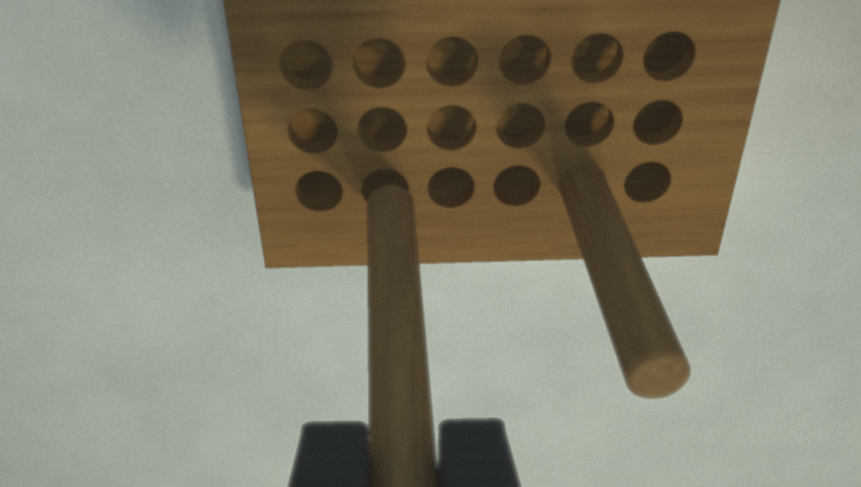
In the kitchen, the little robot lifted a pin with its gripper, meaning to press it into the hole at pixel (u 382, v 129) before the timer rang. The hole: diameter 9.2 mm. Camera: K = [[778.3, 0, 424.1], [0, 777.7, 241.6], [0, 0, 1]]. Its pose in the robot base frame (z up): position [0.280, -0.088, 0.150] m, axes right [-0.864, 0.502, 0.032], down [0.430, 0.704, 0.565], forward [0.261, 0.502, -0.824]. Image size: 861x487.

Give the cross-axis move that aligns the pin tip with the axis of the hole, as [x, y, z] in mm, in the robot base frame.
[-6.0, -12.6, 0.0]
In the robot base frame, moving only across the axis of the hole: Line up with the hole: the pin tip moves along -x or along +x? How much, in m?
0.0060 m -x
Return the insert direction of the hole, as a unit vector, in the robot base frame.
[0.00, 0.00, -1.00]
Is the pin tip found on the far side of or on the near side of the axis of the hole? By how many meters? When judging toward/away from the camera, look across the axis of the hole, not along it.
0.0139 m to the far side
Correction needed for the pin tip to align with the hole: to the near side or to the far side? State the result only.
near side
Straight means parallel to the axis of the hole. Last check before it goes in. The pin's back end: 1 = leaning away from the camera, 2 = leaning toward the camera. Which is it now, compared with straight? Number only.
1
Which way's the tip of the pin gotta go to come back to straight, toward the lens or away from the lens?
Away
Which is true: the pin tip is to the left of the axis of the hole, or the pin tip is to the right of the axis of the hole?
right
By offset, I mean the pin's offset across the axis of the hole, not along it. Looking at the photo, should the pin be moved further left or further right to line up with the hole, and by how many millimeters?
Further left, 1.7 mm
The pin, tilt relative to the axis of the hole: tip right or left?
left
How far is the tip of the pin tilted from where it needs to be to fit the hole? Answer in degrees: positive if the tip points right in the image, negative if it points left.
-1.9°
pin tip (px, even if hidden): [390, 202]
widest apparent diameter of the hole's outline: 50 px
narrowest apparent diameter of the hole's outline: 45 px
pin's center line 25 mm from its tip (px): [394, 291]
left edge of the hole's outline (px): [357, 129]
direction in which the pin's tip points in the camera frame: [-0.06, -0.63, 0.78]
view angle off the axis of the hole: 26.2°
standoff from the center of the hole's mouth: 0.0030 m
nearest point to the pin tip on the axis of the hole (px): [382, 137]
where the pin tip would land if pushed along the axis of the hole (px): [390, 194]
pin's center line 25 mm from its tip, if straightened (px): [389, 282]
